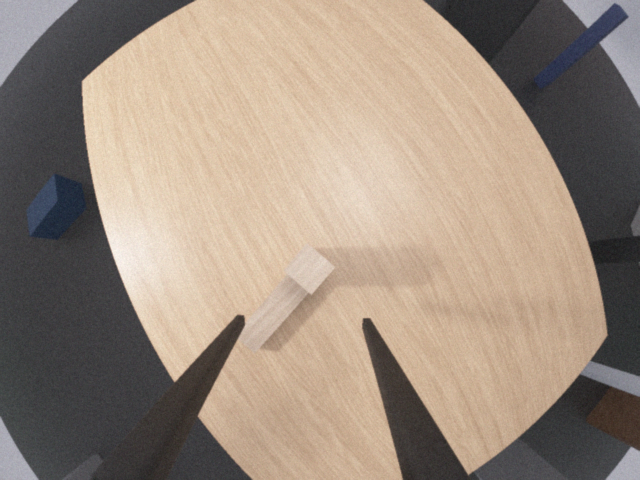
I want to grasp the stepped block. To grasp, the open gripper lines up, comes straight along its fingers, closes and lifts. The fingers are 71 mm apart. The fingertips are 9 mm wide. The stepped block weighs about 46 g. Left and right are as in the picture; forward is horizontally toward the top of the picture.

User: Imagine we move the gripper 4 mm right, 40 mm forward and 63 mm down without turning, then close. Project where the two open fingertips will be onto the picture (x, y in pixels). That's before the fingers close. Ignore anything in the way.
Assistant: (270, 257) and (355, 258)

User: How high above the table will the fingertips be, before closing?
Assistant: 30 mm

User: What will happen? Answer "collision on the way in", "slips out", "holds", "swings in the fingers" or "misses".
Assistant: holds

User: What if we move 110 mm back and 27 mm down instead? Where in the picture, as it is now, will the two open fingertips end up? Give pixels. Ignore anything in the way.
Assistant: (263, 438) and (351, 441)

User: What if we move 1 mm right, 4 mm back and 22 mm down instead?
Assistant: (254, 318) and (358, 321)

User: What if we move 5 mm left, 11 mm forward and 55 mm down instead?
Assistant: (257, 291) and (345, 293)

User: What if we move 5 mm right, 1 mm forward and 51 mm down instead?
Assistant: (268, 305) and (358, 306)
